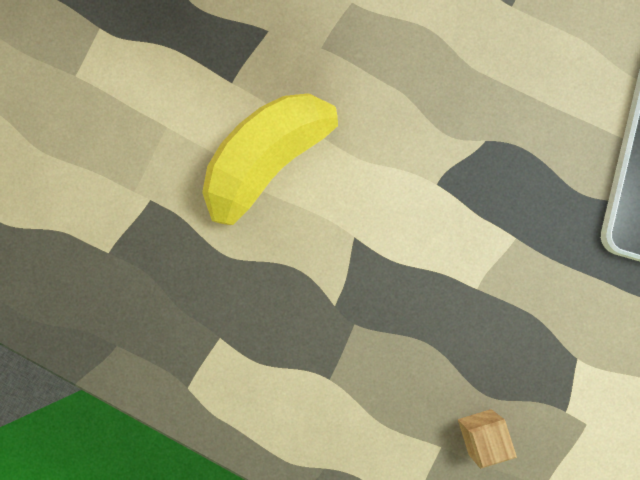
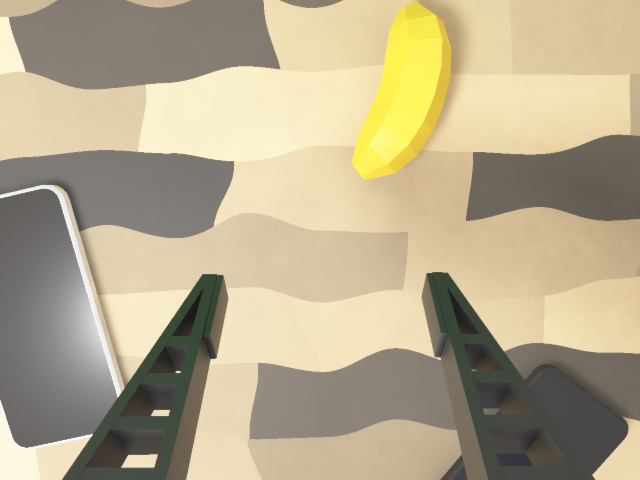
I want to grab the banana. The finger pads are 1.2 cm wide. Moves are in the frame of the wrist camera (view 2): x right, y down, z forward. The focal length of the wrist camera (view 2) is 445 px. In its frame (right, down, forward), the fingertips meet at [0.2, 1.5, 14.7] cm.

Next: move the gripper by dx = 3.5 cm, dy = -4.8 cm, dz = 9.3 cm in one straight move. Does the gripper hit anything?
No.
